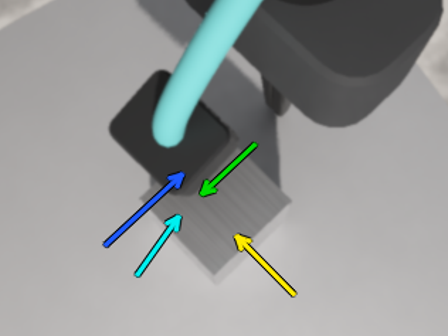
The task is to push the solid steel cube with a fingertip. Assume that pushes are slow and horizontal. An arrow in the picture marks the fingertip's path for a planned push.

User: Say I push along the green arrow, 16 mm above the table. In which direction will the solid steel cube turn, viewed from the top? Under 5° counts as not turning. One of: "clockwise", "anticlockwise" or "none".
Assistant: anticlockwise
